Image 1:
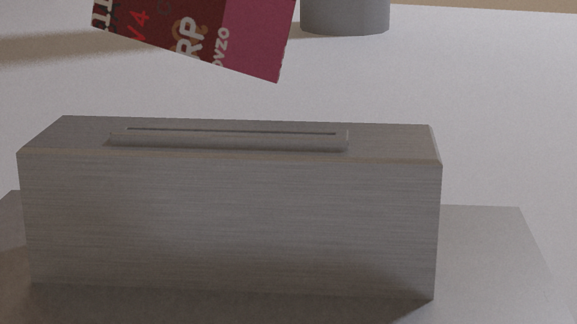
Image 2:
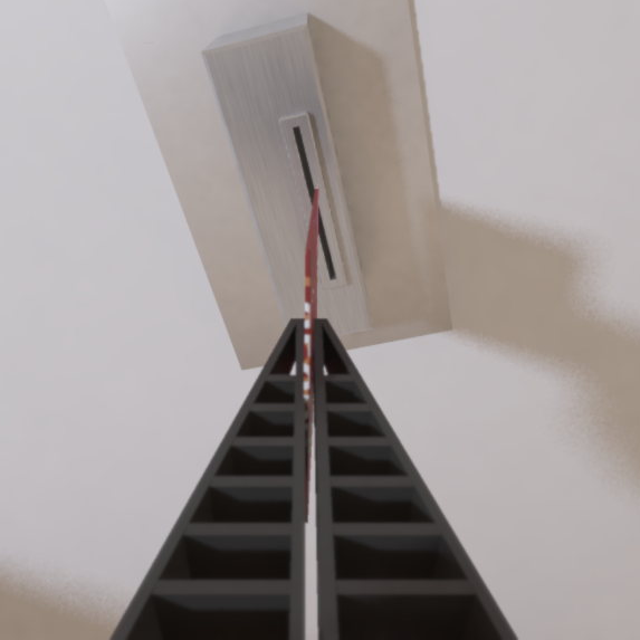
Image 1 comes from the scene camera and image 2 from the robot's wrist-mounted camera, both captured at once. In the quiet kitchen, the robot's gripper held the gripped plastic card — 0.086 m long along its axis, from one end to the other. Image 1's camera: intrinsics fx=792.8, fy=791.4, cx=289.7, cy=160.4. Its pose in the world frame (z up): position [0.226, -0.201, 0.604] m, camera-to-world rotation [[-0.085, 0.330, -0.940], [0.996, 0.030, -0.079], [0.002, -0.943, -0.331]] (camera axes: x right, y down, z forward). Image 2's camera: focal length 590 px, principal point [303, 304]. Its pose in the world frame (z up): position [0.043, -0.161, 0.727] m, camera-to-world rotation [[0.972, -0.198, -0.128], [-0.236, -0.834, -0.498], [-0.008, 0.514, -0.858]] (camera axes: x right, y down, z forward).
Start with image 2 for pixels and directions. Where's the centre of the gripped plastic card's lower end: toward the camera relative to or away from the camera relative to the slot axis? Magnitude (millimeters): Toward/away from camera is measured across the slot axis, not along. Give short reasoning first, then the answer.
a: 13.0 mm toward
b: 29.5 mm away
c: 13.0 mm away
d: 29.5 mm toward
Image 2: tip at [316, 270], slot at [315, 209]
Image 1: tip at [181, 54], slot at [229, 130]
Let g be the gap along the axis, d the offset away from image 2's camera, and s the offset to the right in image 2
s ≈ -0.4 mm
In image 2 it looks 19.3 mm out along the axis: 0.37 g + 0.93 d = 19.3
In image 1 it looks 20.2 mm out along the axis: 0.96 g + 0.11 d - 0.27 s = 20.2
Solving: g = 19.4 mm, d = 13.0 mm
Final answer: c
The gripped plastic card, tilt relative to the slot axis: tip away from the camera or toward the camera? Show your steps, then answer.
If it were straight, the gripped plastic card would be seen about 28° from end-on
It's seen about 15° from end-on
Its back end leans 28 - 15 = 13° toward the camera, so its tip points away from the camera
Final answer: away
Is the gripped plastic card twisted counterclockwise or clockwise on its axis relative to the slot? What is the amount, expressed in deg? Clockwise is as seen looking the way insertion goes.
14° clockwise
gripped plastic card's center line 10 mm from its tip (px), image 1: [188, 16]
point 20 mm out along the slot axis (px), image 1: [227, 55]
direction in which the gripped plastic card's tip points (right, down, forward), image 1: [-0.22, 0.91, 0.36]
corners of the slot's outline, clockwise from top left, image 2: [292, 128], [299, 127], [336, 278], [330, 280]
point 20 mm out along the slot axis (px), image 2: [316, 233]
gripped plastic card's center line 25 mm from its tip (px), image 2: [314, 294]
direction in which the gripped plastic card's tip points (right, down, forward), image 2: [0.04, -0.32, 0.95]
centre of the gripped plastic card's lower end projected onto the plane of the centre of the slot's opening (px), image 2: [315, 244]
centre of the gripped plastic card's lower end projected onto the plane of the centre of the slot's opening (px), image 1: [184, 126]
